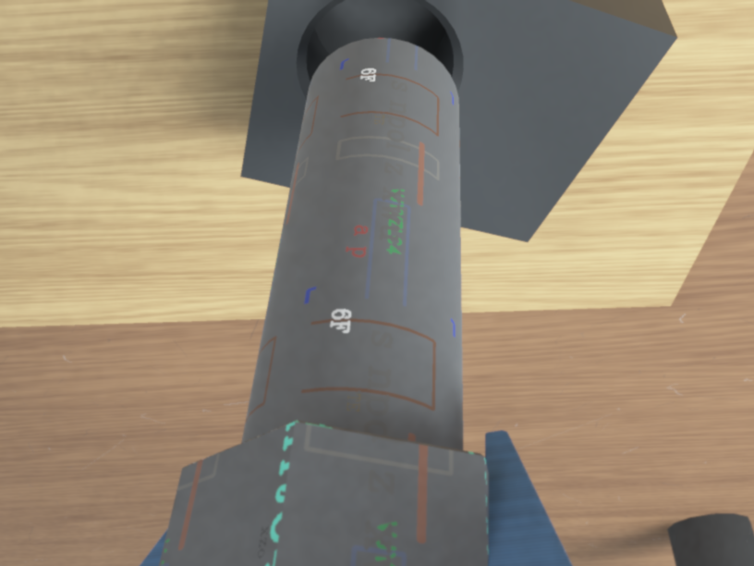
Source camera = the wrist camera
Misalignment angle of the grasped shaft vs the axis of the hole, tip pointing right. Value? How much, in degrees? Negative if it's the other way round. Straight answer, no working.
3

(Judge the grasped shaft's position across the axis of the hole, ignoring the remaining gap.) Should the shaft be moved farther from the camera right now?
Yes

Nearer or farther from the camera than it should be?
nearer
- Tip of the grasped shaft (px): (383, 109)
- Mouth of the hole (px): (380, 72)
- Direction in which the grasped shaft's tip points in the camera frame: [0.05, -0.84, 0.54]
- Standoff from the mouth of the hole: 15.4 mm
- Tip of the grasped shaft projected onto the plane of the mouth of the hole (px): (383, 64)
